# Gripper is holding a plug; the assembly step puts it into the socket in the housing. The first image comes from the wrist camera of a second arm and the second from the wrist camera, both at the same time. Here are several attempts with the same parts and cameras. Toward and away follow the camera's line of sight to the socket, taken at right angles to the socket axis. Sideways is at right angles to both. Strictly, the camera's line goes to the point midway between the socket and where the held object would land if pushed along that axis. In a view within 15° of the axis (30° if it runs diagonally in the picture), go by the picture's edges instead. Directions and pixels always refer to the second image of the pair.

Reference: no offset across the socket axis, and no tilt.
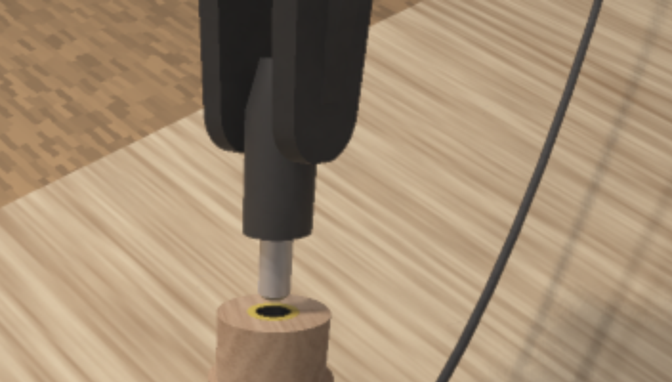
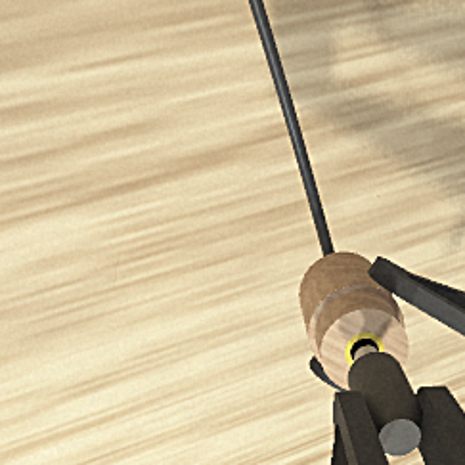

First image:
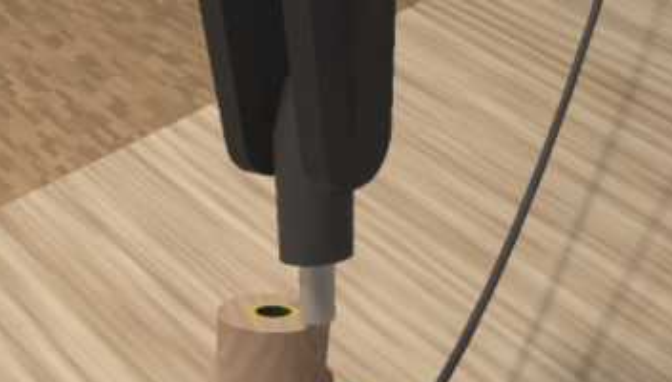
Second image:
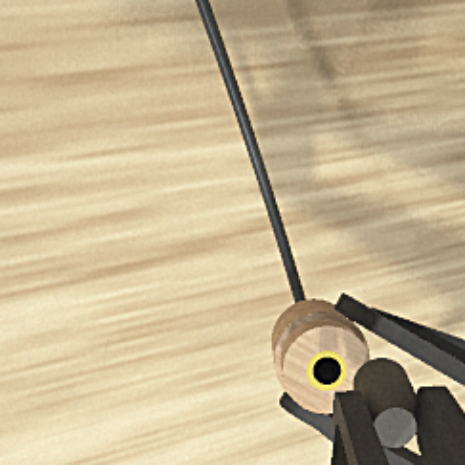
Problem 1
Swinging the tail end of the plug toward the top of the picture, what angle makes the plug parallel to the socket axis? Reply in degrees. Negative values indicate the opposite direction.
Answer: 4
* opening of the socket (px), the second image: (327, 370)

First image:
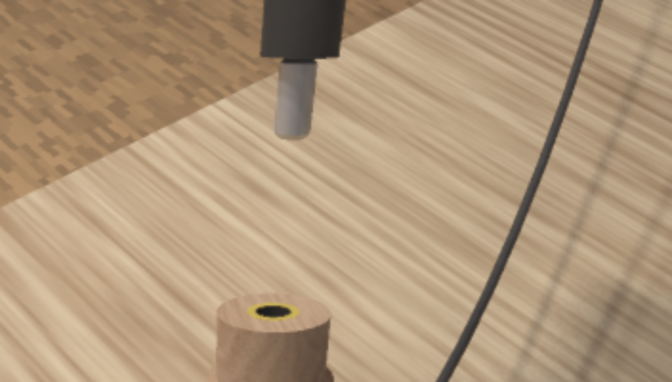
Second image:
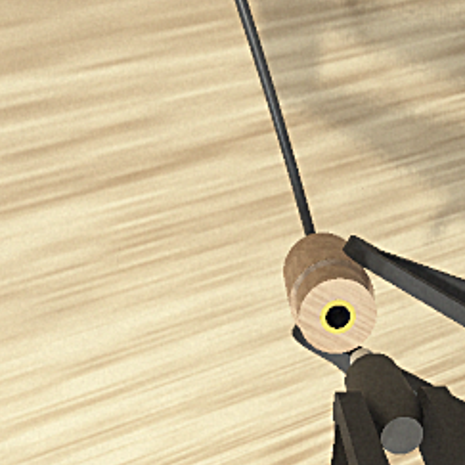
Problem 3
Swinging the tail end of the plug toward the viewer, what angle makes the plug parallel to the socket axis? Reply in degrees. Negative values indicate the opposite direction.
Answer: -1
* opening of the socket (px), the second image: (337, 316)
